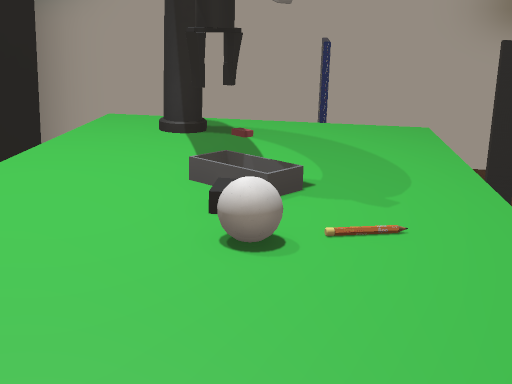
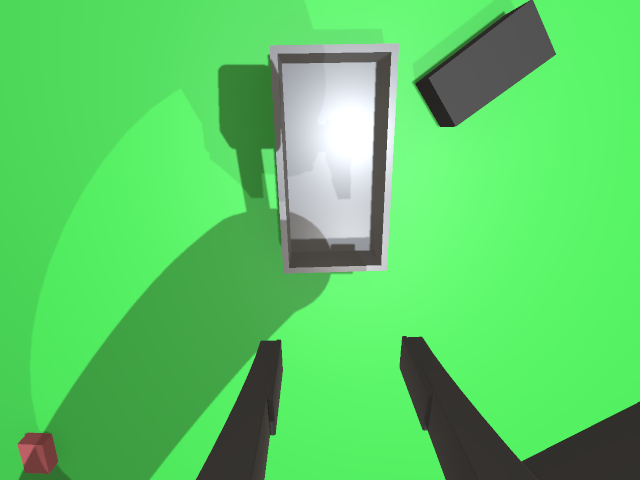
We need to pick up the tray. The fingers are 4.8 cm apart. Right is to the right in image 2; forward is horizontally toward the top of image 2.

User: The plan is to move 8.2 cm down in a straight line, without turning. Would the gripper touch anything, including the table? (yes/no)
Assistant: no
